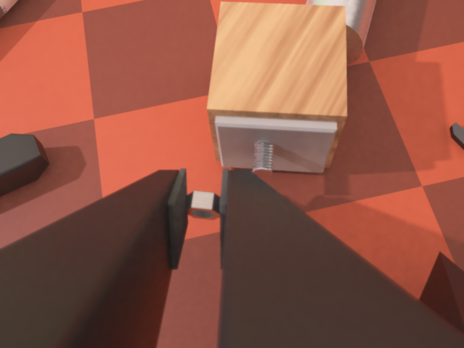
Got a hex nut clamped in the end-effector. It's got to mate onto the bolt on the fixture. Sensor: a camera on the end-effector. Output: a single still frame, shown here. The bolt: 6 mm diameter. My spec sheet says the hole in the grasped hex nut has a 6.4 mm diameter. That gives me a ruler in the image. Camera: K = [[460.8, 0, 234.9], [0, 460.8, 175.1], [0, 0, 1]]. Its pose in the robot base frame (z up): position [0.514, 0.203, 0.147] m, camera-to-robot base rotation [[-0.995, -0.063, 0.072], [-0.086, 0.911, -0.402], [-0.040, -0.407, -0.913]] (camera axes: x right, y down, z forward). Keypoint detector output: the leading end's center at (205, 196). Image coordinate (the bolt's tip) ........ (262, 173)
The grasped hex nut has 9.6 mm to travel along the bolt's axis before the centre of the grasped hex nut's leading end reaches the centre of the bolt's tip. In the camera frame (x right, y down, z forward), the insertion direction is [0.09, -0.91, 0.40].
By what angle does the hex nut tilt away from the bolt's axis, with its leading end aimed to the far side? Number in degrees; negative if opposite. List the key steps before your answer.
If it were straight, the hex nut would be seen about 69° from end-on
It's seen about 70° from end-on
Its rear end leans 70 - 69 = 1° to the far side, so its leading end points to the near side
Answer: -1
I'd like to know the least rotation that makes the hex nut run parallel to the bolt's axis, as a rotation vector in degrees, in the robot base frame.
[1, 0, 1]
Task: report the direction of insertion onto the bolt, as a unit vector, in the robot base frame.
[0.00, -1.00, 0.00]
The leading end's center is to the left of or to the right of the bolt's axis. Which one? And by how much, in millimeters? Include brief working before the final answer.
Leading end at (205, 196), bolt at (262, 173)
Gap along the axis ≈ 9.6 mm
Pushed straight on, it lands at (208, 166)
Its miss has a component of 53.9 px left
Scale that way ≈ 3.41 px/mm
Offset = 53.9 / 3.41 = 15.8 mm
Answer: 15.8 mm left
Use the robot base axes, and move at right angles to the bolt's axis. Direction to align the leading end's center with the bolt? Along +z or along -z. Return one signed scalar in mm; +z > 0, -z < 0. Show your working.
Move right ≈ 15.8 mm, along [-1.00, 0.00, -0.08]
Move to the far side ≈ 1.4 mm, along [0.08, 0.00, -1.00]
z: 15.8 × -0.08 + 1.4 × -1.0 = -2.7 mm
Answer: -2.7
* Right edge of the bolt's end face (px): (272, 174)
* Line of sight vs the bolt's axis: 66°
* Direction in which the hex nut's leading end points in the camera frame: [0.11, -0.92, 0.39]
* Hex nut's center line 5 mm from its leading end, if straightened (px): (203, 213)
